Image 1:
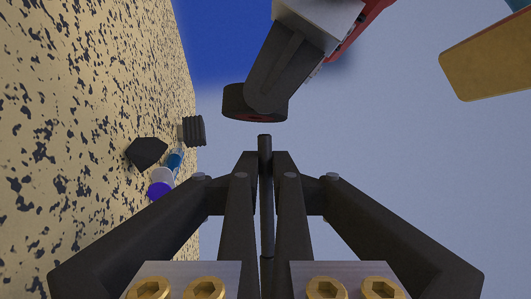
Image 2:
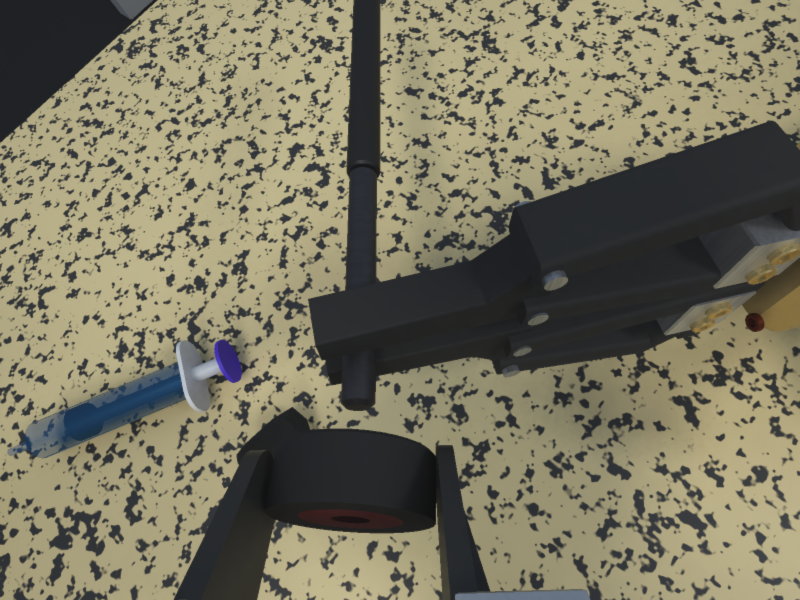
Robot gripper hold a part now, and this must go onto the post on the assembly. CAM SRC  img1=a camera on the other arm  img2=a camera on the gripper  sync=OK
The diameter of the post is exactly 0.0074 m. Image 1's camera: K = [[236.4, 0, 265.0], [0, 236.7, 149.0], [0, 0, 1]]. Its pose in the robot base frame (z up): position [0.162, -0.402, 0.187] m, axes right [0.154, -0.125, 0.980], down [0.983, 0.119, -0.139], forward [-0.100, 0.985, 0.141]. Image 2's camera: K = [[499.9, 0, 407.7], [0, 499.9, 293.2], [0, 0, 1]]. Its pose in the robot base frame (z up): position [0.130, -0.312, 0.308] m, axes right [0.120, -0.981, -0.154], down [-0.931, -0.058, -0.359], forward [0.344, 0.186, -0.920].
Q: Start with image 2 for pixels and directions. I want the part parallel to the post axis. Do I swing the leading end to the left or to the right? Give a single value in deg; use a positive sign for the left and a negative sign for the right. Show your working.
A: Leading end at x=357, y=453
10 mm back along its center line: x=352, y=503
If it were straight, that would be at x=356, y=504
The difference has a component of 4.1 px to the left
At about 5.0 px/mm, that's 4.1 / 5.0 = 0.8 mm
Its tail end leans asin(0.8 / 10) = 5° that way, so its leading end points to the right
Final answer: 5
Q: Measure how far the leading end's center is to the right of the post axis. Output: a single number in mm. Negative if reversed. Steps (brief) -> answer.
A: Leading end at x=357, y=453, post at x=358, y=407
Gap along the axis ≈ 8.4 mm
Pushed straight on, it lands at x=358, y=413
Its miss has a component of 0.3 px to the right
Scale that way ≈ 4.68 px/mm
Offset = 0.3 / 4.68 = 0.1 mm
Final answer: 0.1
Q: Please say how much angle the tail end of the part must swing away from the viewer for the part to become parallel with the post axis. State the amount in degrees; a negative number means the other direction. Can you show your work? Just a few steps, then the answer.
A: If it were straight, the part would be seen about 80° from end-on
It's seen about 75° from end-on
Its tail end leans 80 - 75 = 5° toward the viewer, so its leading end points away from the viewer
Final answer: 5
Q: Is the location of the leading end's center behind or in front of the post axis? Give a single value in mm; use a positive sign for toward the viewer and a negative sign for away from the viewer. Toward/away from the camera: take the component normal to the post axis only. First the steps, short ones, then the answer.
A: Image 2: leading end at x=357, y=453, post at x=358, y=407
Image 1: leading end at x=254, y=117, post at x=264, y=134
Let g be the gap along the axis, d the offset away from image 2's camera, and s the offset to the right in image 2
s ≈ 0.1 mm
In image 2 it looks 9.3 mm out along the axis: 0.97 g + 0.25 d = 9.3
In image 1 it looks -4.7 mm across the axis (right is positive): -0.99 d - 0.11 s = -4.7
Solving: g = 8.4 mm, d = 4.7 mm
Final answer: -4.7
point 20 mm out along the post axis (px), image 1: x=263, y=94
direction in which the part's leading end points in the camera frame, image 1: [-0.07, 1.00, -0.03]
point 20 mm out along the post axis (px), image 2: x=355, y=511
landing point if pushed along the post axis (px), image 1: x=255, y=134
